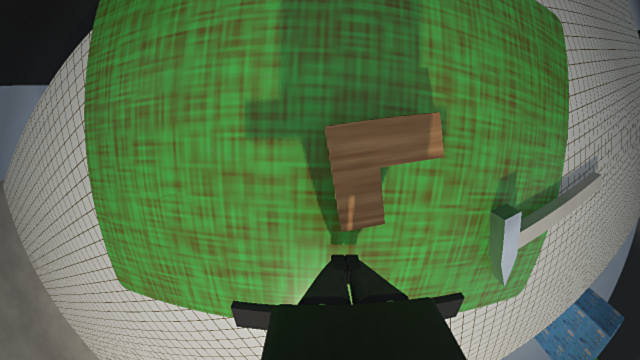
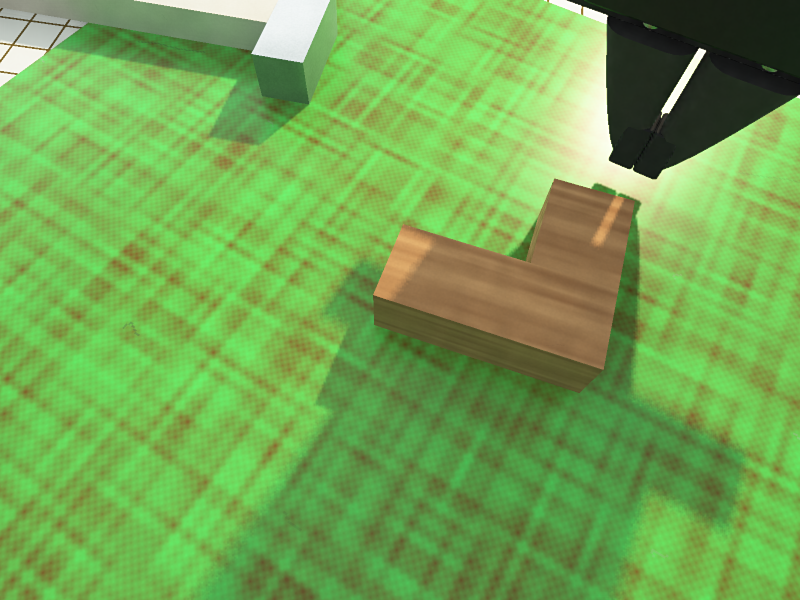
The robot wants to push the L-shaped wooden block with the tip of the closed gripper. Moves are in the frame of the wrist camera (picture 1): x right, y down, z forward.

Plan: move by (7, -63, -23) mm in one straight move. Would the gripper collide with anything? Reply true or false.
true

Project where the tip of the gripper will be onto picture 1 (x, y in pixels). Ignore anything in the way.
(360, 174)

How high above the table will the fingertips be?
17 mm

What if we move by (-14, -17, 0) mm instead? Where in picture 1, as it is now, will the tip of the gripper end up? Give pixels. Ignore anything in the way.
(325, 238)

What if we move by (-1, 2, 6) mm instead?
(342, 260)

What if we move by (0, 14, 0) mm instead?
(343, 278)

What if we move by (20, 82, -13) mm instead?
(367, 354)
